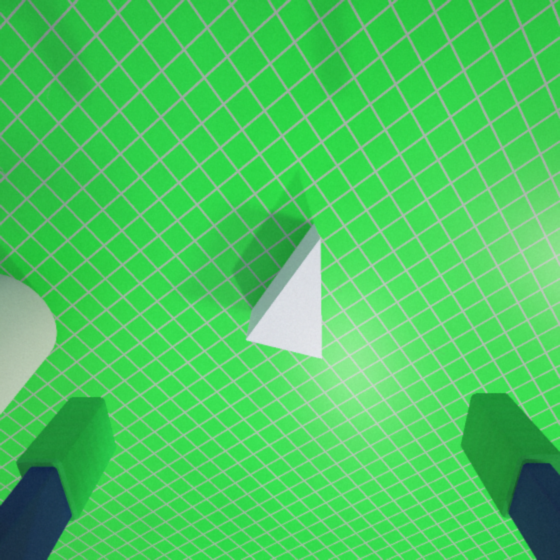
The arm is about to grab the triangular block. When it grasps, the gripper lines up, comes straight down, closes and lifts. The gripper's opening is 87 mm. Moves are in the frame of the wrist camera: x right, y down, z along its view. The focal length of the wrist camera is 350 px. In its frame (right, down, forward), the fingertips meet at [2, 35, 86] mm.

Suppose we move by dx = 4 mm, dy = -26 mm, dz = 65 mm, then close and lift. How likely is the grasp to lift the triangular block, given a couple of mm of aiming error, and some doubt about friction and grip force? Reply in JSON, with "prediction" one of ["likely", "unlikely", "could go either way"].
{"prediction": "unlikely"}

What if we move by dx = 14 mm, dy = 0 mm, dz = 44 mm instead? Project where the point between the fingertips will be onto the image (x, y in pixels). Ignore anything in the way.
[321, 374]

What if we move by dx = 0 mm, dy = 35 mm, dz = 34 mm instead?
[285, 482]
